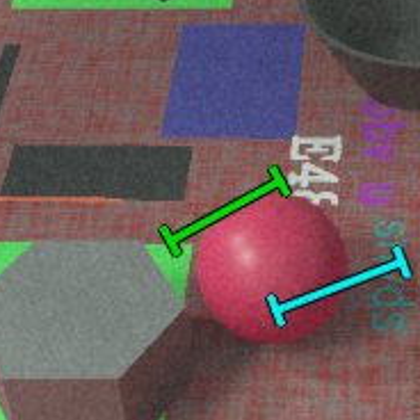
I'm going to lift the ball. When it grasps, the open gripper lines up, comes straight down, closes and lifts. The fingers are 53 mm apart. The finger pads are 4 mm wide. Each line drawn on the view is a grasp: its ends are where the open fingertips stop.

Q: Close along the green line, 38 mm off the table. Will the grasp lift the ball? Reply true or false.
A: false
